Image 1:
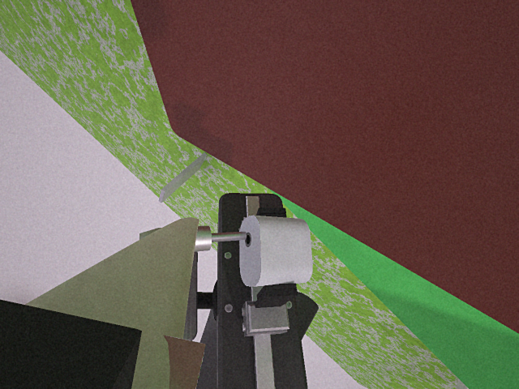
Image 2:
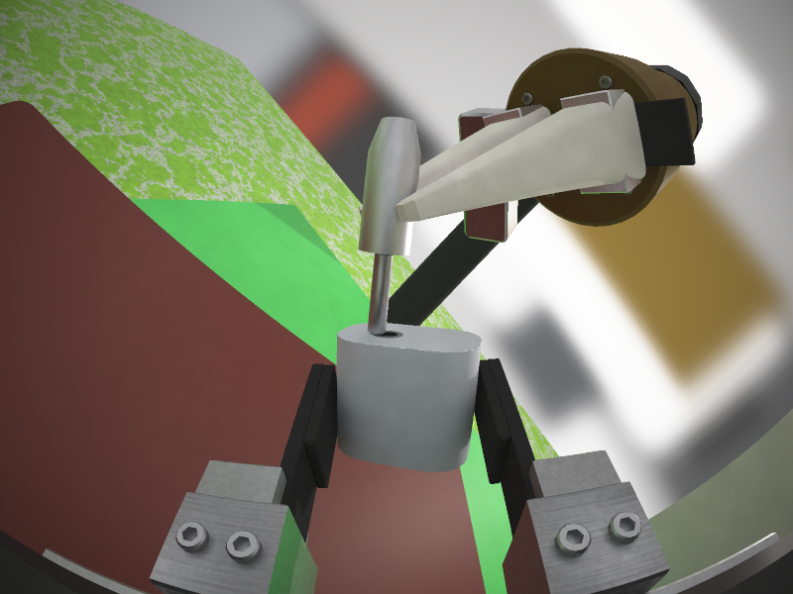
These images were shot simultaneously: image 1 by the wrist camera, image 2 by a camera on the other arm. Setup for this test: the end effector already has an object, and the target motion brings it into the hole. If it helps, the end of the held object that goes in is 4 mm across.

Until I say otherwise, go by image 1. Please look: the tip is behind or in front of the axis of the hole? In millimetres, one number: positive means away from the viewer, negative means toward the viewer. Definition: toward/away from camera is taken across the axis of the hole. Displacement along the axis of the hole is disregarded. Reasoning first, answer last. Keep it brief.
Image 1: tip at (245, 235), hole at (248, 239)
Image 2: tip at (376, 333), hole at (387, 334)
Let g be the gap along the axis, d the offset away from image 1's camera, and s the offset downward in image 1
s ≈ -1.9 mm
In image 1 it looks 1.1 mm out along the axis: 0.9 g + 0.43 d = 1.1
In image 2 it looks 0.1 mm out along the axis: 0.97 g - 0.21 d - 0.09 s = 0.1
Solving: g = 0.3 mm, d = 1.9 mm
So: 1.9

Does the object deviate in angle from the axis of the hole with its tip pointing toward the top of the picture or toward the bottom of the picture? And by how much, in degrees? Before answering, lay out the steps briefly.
Tip at (245, 235)
20 mm back along its center line: (203, 238)
If it were straight, that would be at (204, 234)
The difference has a component of 4.0 px toward the bottom of the picture
At about 2.31 px/mm, that's 4.0 / 2.31 = 1.7 mm
Its back end leans asin(1.7 / 20) = 5° that way, so its tip points toward the top of the picture
So: Up, 5°

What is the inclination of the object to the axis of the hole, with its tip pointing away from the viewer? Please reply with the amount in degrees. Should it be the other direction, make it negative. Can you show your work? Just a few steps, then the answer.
If it were straight, the object would be seen about 65° from end-on
It's seen about 68° from end-on
Its back end leans 68 - 65 = 3° away from the viewer, so its tip points toward the viewer
So: -3

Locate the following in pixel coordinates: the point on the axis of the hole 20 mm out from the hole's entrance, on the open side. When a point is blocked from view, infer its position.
(206, 238)

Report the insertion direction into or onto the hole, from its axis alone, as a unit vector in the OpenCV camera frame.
[0.88, 0.10, 0.46]

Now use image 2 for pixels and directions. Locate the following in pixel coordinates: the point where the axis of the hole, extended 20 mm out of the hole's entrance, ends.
(391, 243)

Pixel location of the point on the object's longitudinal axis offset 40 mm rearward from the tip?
(395, 147)

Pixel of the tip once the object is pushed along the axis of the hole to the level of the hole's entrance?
(376, 334)

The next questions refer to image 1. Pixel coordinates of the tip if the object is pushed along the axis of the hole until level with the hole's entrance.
(246, 235)

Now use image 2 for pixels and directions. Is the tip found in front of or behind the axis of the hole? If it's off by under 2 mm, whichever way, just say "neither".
neither

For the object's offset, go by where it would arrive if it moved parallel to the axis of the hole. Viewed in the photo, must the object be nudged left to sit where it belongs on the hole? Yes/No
No

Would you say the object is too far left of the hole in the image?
Yes
